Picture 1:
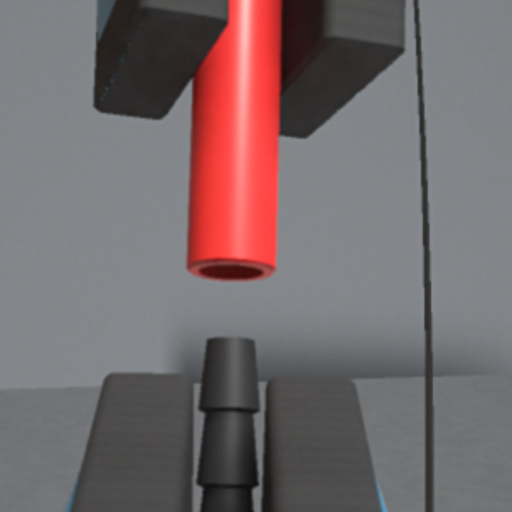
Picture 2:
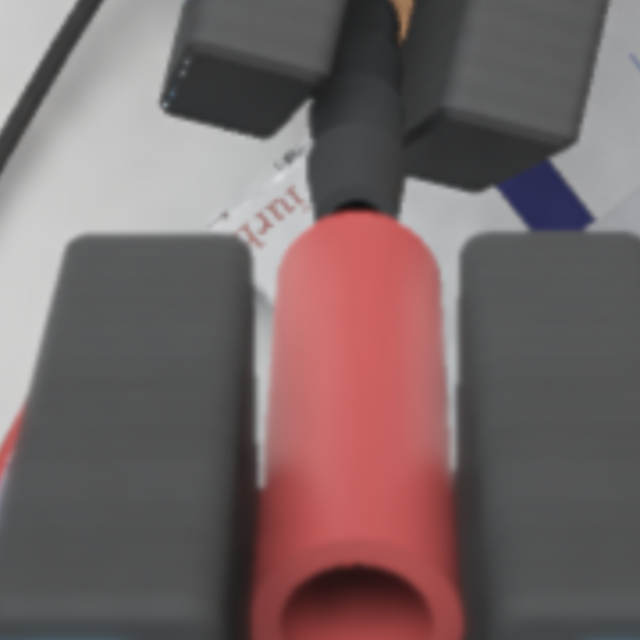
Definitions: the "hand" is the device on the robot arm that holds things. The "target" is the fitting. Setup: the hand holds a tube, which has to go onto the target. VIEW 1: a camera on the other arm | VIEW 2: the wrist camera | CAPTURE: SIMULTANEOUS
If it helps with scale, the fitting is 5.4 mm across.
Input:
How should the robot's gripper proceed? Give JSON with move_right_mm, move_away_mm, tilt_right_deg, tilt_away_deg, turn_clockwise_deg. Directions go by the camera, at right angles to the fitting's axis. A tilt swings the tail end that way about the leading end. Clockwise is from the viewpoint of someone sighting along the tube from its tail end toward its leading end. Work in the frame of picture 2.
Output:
{"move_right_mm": -0.1, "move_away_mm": -0.1, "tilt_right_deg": 0, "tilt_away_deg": 0, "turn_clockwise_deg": 0}
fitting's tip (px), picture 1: (230, 340)
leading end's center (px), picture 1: (231, 272)
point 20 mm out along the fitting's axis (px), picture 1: (235, 120)
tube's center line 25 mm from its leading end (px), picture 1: (238, 4)
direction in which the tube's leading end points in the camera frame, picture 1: [-0.03, 0.99, -0.15]
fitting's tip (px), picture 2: (356, 223)
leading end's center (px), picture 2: (358, 283)
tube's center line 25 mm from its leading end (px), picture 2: (356, 607)
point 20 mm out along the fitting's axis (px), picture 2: (357, 443)
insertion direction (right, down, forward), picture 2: [0.00, -0.48, 0.88]
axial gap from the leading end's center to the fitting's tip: 6.1 mm
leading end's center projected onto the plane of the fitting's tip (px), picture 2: (358, 224)
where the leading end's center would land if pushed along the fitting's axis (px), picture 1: (229, 340)
